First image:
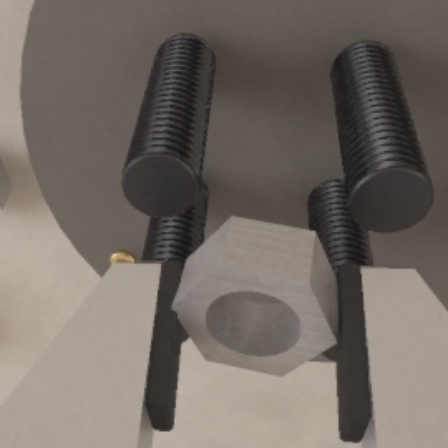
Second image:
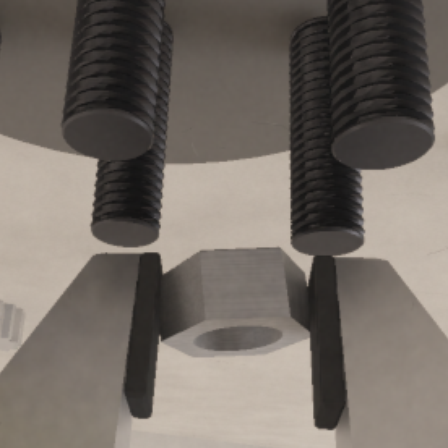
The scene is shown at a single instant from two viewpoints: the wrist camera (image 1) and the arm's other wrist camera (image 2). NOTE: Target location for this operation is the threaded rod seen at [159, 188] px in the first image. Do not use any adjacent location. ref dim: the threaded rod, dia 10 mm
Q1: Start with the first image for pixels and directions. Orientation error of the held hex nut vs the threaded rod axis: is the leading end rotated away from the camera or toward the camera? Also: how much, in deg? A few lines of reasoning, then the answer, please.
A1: If it were straight, the held hex nut would be seen about 42° from end-on
It's seen about 44° from end-on
Its tail end leans 44 - 42 = 2° away from the camera, so its leading end points toward the camera
Answer: toward, 2 deg
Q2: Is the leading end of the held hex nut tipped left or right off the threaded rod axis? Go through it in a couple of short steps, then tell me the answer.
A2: Leading end at (262, 272)
10 mm back along its center line: (250, 335)
If it were straight, that would be at (261, 334)
The difference has a component of 10.8 px left
At about 9.29 px/mm, that's 10.8 / 9.29 = 1.2 mm
Its tail end leans asin(1.2 / 10) = 7° that way, so its leading end points right
Answer: right
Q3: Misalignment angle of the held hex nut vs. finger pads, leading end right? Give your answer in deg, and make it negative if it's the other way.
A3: 7
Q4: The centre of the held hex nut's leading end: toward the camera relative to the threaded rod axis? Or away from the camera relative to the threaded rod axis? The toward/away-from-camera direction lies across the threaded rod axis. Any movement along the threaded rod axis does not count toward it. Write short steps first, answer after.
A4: The first image: leading end at (262, 272), threaded rod at (159, 188)
The second image: leading end at (230, 273), threaded rod at (327, 244)
Let g be the gap along the axis, d the offset away from the first image's camera, and s the offset to the right in the first image
s ≈ 13.5 mm
In the first image it looks 7.3 mm out along the axis: 0.59 g + 0.8 d - 0.11 s = 7.3
In the second image it looks 3.3 mm out along the axis: 0.92 g - 0.37 d - 0.1 s = 3.3
Solving: g = 7.3 mm, d = 5.6 mm
Answer: away
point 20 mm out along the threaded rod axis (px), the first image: (135, 303)
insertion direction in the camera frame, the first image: [0.13, -0.68, 0.72]
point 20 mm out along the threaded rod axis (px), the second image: (331, 391)
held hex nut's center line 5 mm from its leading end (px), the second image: (234, 311)
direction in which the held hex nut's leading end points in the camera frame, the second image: [-0.04, -0.93, 0.38]
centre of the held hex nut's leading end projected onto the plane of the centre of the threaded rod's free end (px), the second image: (232, 221)
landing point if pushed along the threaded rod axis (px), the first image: (263, 234)
